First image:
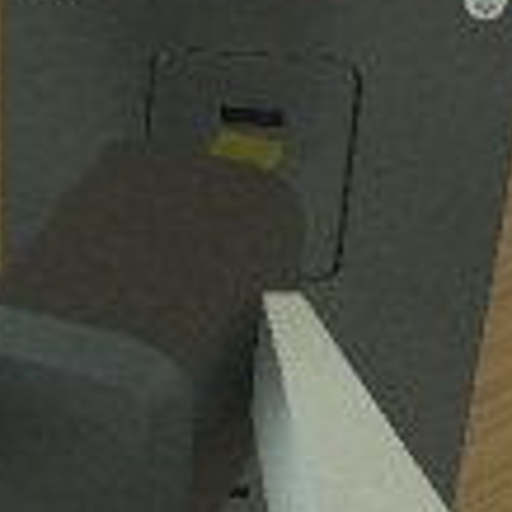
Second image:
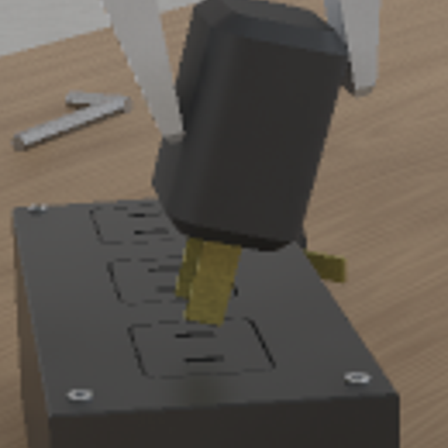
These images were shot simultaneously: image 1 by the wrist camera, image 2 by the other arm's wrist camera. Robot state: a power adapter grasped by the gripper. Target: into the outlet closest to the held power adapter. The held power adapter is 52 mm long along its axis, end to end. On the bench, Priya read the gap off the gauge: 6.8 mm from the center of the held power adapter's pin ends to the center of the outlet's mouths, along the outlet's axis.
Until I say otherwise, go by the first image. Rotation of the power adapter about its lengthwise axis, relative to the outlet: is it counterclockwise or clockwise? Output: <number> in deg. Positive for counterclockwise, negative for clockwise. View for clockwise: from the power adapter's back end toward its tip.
0
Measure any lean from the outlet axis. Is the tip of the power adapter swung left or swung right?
It's swung right.
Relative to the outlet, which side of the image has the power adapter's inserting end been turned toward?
Right
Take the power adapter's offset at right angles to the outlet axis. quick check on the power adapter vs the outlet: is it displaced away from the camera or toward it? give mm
toward the camera, 1.0 mm
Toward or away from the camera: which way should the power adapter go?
Away from the camera
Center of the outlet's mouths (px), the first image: x=247, y=168
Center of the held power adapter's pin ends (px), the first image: x=247, y=193
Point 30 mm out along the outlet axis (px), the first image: x=226, y=324
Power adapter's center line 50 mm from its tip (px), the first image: x=61, y=469
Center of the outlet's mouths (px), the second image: x=199, y=346
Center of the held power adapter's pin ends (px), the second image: x=197, y=311
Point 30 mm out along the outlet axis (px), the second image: x=196, y=177
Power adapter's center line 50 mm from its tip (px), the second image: x=271, y=21
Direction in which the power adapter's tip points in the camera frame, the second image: [-0.18, 0.93, 0.33]
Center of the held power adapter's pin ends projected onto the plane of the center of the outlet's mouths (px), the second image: x=197, y=349
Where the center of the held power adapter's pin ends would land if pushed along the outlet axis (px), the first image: x=252, y=161
